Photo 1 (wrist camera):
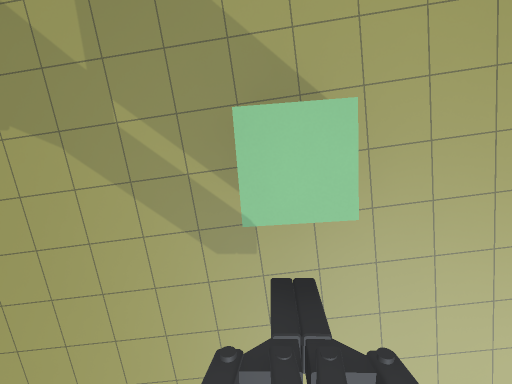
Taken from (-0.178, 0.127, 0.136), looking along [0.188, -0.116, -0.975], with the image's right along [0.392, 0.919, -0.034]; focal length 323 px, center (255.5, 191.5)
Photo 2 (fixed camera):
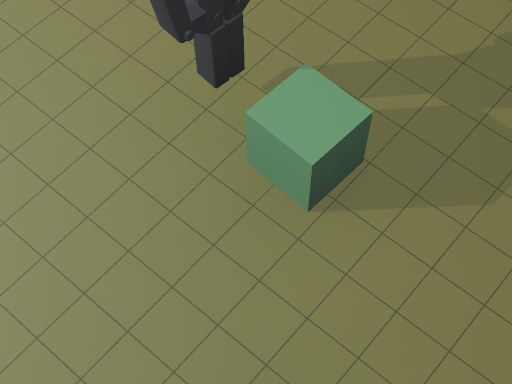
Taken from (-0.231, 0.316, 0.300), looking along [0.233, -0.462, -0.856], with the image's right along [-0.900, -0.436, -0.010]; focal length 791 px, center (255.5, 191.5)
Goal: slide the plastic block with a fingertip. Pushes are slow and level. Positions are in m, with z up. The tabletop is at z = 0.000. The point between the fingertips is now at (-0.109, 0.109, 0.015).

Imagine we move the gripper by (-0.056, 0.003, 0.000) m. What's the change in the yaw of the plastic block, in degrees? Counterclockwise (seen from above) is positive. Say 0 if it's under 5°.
-37

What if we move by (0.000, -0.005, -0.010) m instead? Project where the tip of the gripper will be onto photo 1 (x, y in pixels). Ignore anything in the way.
(280, 285)
